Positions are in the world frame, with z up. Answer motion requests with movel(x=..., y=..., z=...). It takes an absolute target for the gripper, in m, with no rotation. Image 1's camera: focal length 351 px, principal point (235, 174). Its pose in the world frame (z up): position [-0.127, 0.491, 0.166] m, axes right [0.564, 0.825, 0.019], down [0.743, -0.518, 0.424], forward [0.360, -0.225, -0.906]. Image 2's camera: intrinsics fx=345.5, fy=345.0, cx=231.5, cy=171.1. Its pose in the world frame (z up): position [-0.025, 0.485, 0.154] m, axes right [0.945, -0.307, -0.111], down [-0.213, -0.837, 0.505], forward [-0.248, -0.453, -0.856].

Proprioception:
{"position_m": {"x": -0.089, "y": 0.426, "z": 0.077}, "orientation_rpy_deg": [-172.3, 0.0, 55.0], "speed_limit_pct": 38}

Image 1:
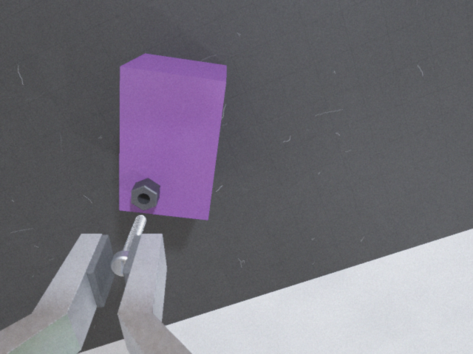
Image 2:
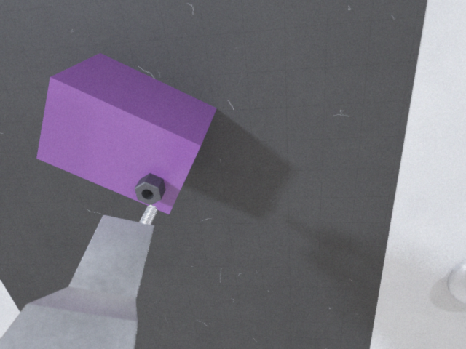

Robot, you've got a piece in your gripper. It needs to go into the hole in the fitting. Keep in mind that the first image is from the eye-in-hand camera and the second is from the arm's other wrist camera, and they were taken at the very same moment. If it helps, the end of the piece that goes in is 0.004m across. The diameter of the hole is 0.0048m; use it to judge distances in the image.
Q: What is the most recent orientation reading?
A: [-172.3, 0.0, 55.0]
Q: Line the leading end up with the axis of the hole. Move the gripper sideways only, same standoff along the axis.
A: movel(x=-0.093, y=0.428, z=0.077)
